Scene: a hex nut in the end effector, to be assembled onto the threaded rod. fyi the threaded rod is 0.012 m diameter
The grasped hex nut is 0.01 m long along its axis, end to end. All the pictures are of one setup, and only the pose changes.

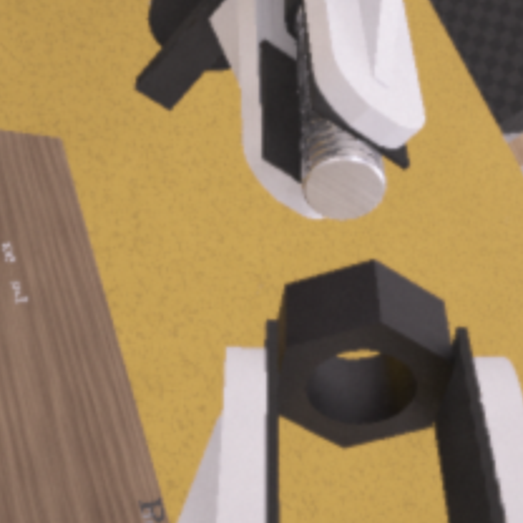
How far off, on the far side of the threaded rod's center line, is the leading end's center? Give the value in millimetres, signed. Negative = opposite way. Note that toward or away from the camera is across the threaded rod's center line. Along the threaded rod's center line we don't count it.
0

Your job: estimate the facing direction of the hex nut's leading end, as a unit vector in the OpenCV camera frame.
[0.01, -0.60, 0.80]

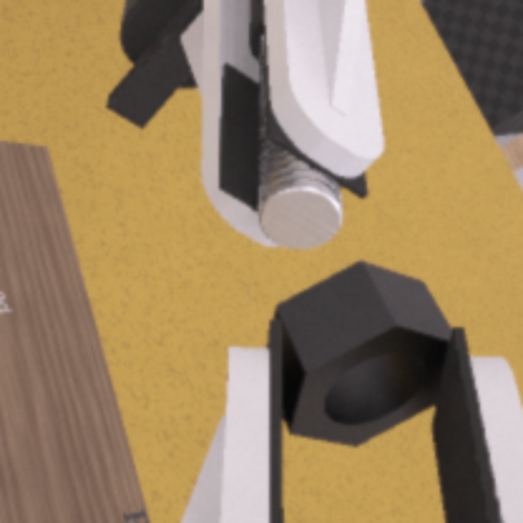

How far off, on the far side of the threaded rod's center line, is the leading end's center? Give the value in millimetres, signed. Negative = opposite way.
-3

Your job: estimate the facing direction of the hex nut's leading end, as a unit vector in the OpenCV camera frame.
[-0.32, -0.63, 0.71]

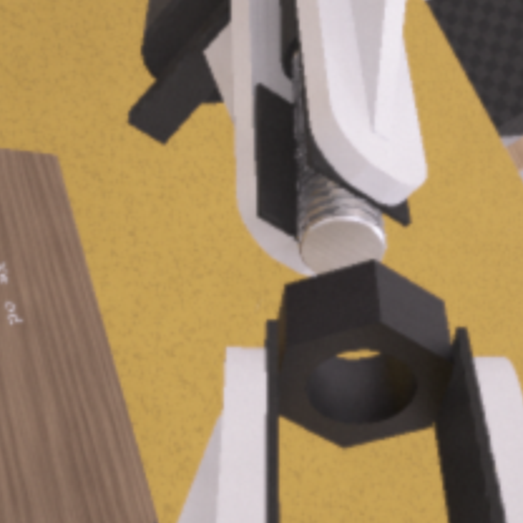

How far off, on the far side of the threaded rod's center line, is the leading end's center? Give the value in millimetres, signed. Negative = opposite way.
-2

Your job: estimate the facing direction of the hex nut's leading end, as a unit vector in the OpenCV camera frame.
[0.01, -0.60, 0.80]

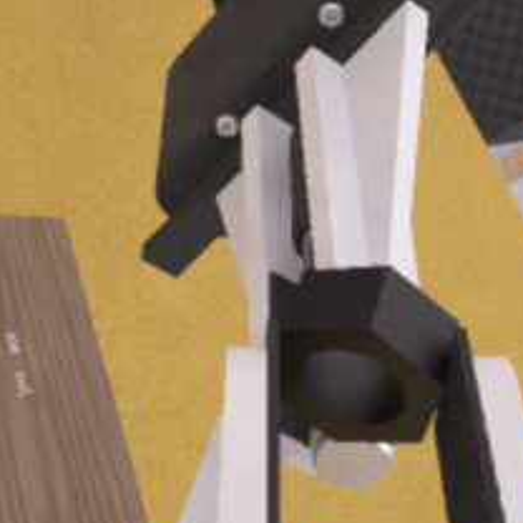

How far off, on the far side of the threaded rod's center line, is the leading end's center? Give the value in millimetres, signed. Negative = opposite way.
-32

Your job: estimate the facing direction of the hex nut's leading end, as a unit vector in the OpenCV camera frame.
[0.31, -0.60, 0.73]

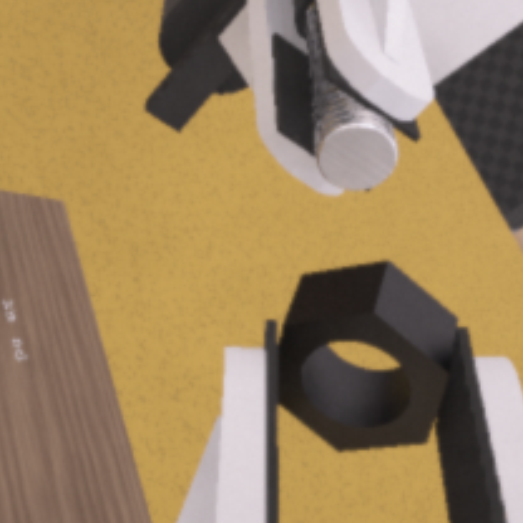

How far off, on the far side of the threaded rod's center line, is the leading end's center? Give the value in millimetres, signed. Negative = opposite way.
5

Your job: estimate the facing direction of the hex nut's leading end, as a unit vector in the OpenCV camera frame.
[0.26, -0.48, 0.84]

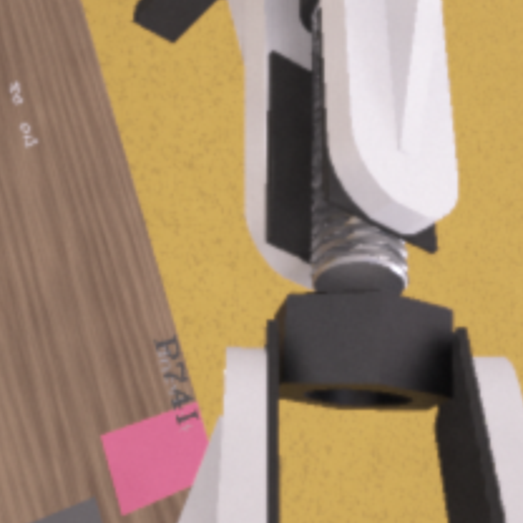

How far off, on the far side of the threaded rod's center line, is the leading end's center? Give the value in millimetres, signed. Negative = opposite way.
0

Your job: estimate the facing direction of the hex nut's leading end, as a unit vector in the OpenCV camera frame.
[0.07, -0.93, 0.37]

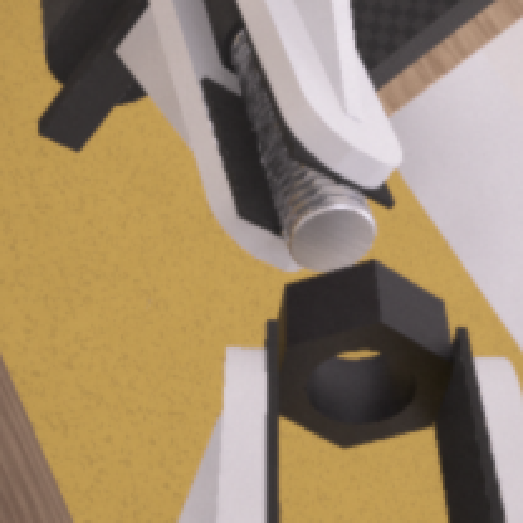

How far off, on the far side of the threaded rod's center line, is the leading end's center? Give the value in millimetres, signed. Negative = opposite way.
3

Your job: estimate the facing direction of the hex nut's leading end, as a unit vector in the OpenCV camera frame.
[0.01, -0.60, 0.80]

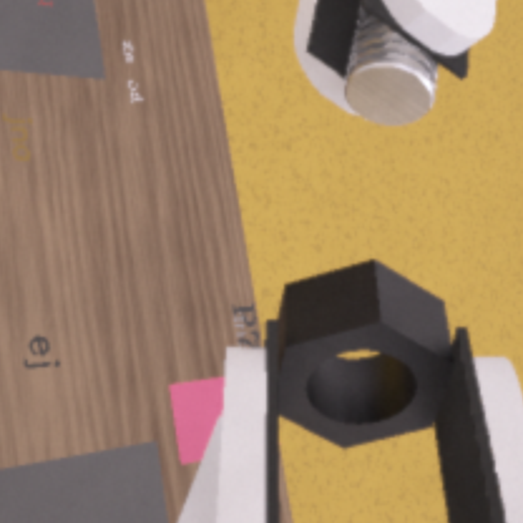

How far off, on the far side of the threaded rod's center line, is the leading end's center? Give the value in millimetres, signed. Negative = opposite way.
13

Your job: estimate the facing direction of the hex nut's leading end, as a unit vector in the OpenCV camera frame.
[0.01, -0.60, 0.80]
